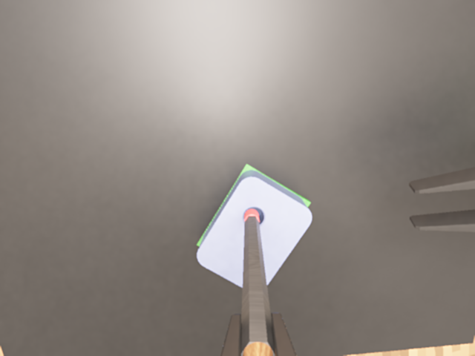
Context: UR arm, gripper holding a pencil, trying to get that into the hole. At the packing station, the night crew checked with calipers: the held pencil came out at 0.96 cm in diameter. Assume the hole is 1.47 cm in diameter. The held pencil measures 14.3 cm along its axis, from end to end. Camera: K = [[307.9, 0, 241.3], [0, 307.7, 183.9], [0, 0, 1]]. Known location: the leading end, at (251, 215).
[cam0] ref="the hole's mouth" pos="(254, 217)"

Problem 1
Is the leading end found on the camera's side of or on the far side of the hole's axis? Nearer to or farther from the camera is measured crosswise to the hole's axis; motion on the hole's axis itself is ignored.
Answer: camera's side
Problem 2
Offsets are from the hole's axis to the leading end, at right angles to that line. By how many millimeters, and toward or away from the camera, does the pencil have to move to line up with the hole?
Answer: 4 mm away from the camera.
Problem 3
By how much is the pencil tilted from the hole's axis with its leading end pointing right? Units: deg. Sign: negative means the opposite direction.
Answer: 0
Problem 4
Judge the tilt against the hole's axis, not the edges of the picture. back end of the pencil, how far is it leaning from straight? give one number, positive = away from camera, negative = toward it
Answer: -2°
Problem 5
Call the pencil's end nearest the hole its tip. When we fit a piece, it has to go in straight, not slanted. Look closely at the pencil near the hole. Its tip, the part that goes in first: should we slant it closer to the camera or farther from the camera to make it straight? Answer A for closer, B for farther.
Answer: A
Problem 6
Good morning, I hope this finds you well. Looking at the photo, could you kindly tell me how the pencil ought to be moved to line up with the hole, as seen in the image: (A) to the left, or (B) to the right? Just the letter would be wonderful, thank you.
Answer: B
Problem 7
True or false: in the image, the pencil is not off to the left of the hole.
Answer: False
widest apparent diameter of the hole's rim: 21 px
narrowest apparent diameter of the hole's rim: 19 px
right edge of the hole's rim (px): (264, 216)
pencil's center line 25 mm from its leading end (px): (252, 227)
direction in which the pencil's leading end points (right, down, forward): [0.02, -0.19, 0.98]
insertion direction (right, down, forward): [0.01, -0.23, 0.97]
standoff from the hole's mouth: 8 mm
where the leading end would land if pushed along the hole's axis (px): (251, 212)
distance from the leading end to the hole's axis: 5 mm
